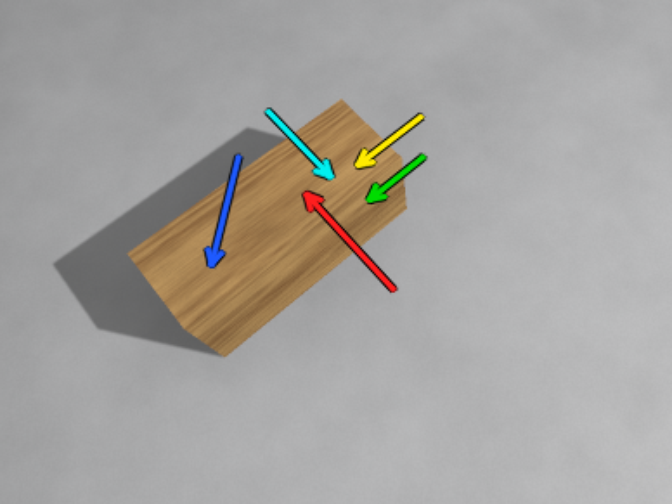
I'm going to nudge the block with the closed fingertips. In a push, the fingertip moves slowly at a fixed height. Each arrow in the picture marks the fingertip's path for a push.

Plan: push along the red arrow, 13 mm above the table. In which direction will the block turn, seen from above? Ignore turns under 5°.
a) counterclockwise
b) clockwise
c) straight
a
